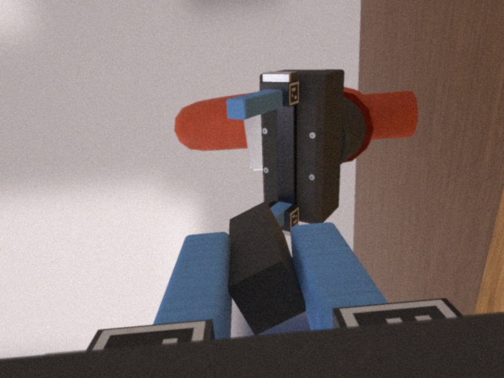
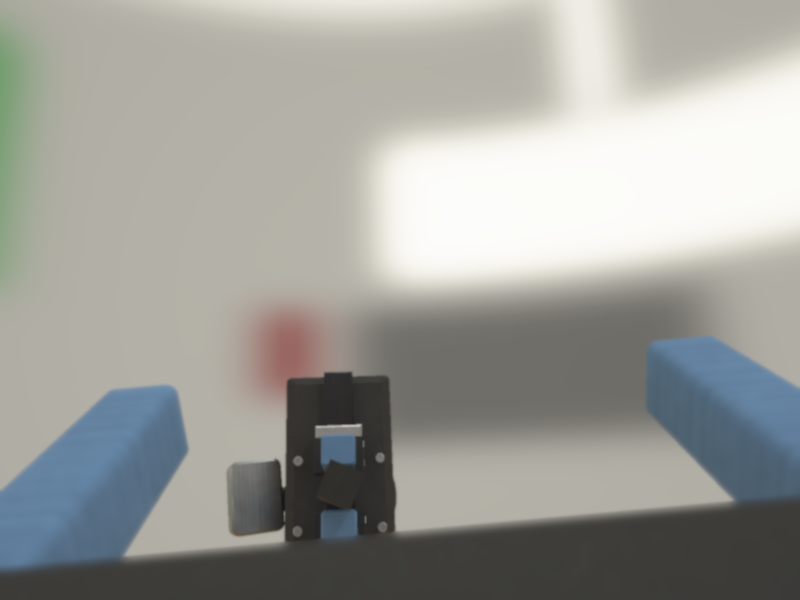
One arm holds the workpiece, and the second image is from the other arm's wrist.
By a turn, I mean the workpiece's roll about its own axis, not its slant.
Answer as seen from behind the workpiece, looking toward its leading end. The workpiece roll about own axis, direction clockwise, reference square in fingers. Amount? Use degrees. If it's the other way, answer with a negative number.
-23
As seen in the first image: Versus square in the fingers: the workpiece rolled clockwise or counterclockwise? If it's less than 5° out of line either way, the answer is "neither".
counterclockwise
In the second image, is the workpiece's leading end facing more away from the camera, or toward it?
toward
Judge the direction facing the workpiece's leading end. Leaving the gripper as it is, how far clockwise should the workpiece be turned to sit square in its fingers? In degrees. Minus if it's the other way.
-23
